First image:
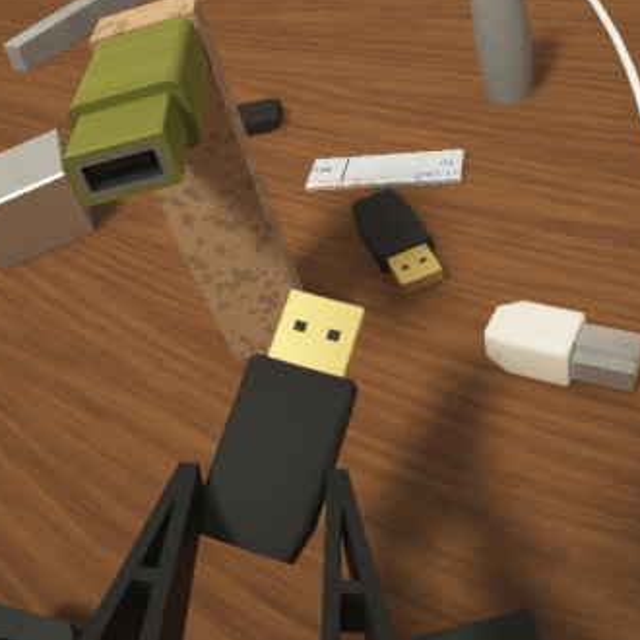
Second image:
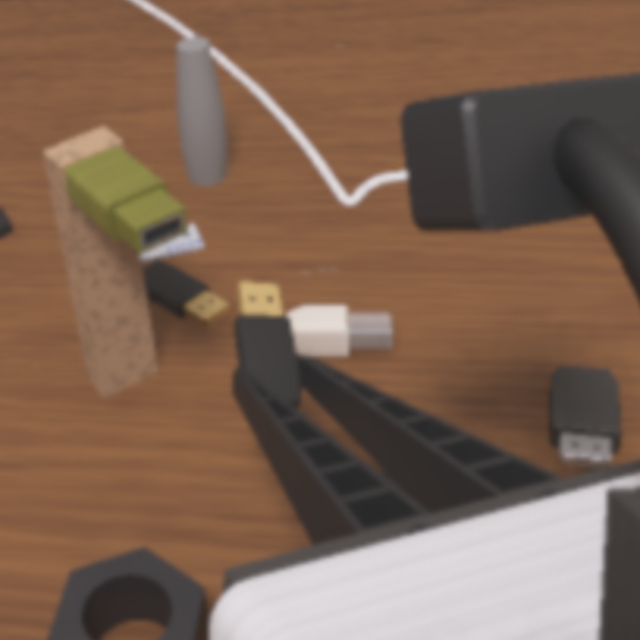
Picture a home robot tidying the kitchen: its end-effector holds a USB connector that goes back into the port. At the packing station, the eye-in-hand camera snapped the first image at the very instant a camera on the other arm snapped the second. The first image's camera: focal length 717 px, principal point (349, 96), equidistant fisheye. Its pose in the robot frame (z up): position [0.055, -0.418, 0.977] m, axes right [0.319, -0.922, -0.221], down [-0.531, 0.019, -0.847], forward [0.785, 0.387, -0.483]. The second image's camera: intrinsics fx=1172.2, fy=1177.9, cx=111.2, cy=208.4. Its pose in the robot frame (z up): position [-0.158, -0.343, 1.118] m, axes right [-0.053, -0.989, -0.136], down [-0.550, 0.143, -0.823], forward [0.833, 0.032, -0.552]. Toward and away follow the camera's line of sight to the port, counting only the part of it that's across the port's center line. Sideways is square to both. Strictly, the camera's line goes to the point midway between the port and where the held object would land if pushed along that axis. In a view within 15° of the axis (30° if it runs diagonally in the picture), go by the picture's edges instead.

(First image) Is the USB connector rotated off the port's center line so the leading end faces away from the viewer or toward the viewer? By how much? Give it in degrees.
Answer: Toward, 28°

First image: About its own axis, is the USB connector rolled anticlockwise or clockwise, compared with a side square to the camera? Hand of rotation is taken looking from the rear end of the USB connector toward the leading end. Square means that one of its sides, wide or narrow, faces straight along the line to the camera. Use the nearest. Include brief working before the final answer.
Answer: Across its leading end, its midline runs from (292, 293) to (365, 312)
Square to the camera, that would run from (292, 291) to (364, 314)
So it's rolled about 9° anticlockwise
So: Anticlockwise

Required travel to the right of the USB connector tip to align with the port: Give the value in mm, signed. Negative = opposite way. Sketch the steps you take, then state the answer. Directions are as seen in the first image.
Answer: Leading end at (328, 302), port at (122, 171)
Gap along the axis ≈ 8.9 mm
Pushed straight in, it lands at (322, 266)
Its miss has a component of 204.2 px to the right
Scale that way ≈ 6.31 px/mm
Offset = 204.2 / 6.31 = 32.4 mm
So: -32.4

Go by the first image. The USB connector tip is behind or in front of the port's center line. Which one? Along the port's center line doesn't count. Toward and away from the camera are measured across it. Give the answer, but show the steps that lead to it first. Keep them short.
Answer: The first image: leading end at (328, 302), port at (122, 171)
The second image: leading end at (256, 287), port at (162, 231)
Let g be the gap along the axis, d the offset away from the first image's camera, and s the offset to the right in the first image
s ≈ 32.4 mm
In the first image it looks 12.4 mm out along the axis: 0.57 g + 0.79 d - 0.21 s = 12.4
In the second image it looks -5.6 mm across the axis (down is positive): 0.79 d - 0.61 s = -5.6
Solving: g = 8.8 mm, d = 17.9 mm
So: Behind

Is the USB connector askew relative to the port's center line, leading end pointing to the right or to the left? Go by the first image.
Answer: Right

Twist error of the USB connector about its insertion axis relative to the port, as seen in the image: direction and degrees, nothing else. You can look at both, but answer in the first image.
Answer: clockwise 13°

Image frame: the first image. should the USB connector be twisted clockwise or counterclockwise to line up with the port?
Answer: counterclockwise
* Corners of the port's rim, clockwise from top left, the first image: (80, 168), (153, 148), (164, 174), (92, 192)
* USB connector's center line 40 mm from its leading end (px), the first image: (247, 545)
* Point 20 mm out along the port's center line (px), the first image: (101, 257)
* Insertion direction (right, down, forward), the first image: [-0.13, -0.47, 0.88]
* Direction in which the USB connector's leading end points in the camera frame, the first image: [0.28, -0.77, 0.58]
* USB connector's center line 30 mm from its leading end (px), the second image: (269, 373)
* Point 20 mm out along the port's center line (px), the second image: (200, 263)
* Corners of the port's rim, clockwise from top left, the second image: (143, 232), (179, 216), (181, 229), (145, 245)
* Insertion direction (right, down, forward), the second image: [-0.49, -0.43, 0.76]
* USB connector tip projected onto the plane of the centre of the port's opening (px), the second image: (240, 273)
